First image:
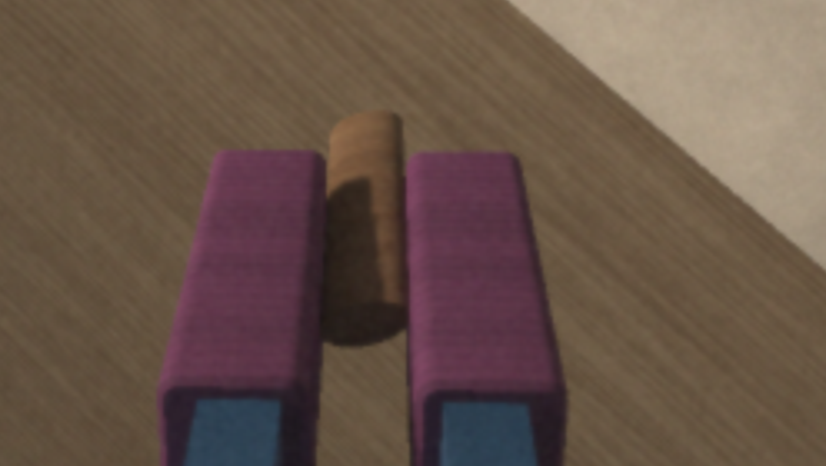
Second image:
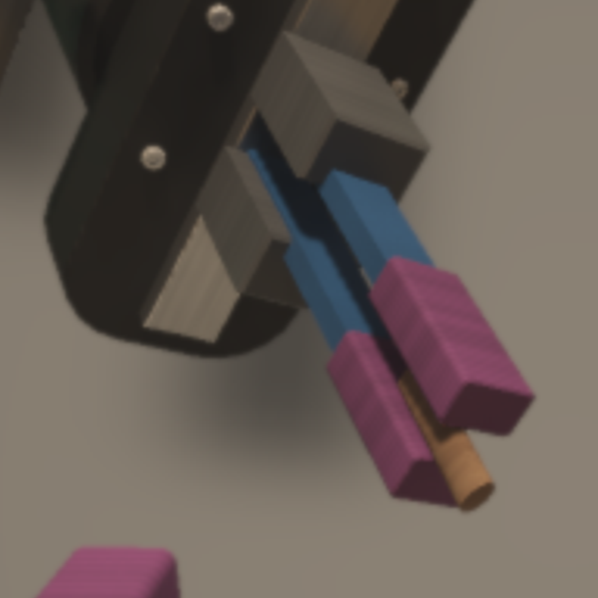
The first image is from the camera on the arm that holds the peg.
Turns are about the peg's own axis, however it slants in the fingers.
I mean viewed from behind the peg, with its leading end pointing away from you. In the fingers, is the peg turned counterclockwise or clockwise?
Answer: counterclockwise
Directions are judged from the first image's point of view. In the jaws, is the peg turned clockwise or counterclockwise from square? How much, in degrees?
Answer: 17 deg counterclockwise
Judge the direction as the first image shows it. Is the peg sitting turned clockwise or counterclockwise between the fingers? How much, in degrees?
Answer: 17 deg counterclockwise
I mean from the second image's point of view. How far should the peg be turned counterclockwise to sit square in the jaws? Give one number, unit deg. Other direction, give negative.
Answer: 17
